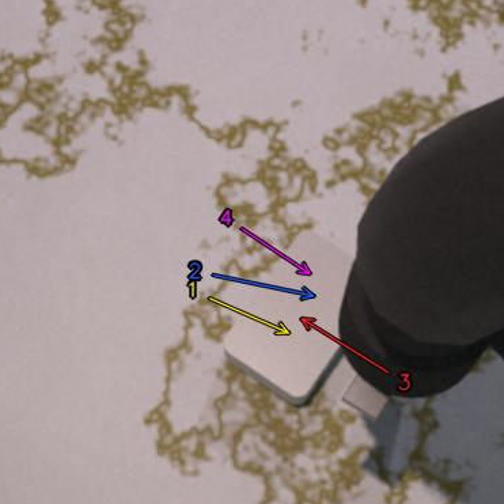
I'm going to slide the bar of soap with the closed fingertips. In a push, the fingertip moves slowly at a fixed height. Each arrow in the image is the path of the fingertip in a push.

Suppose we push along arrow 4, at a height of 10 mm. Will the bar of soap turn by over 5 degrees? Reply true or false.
true
